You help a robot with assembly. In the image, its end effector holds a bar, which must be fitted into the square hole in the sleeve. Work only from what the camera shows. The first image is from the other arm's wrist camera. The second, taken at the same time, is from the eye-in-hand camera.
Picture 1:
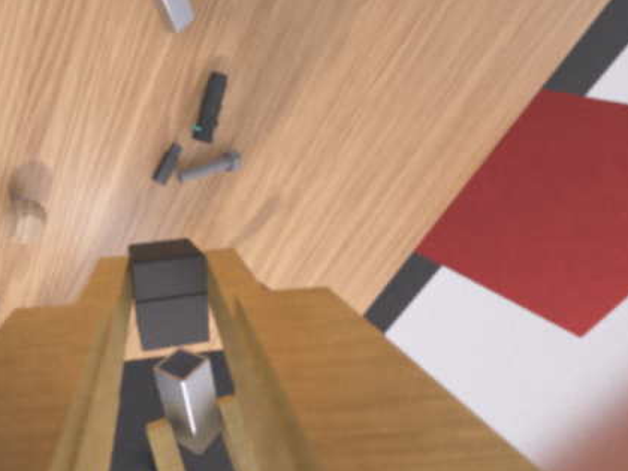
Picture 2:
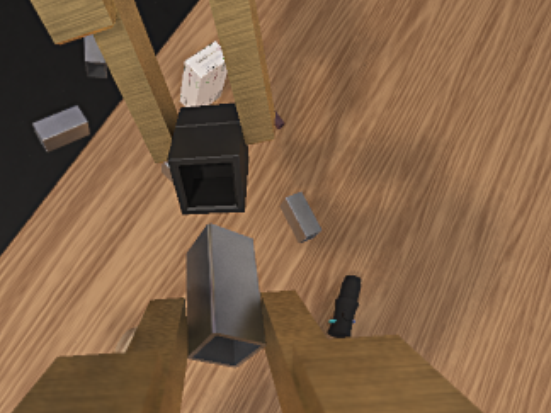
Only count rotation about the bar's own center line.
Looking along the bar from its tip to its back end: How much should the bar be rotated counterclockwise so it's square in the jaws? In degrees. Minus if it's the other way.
-32
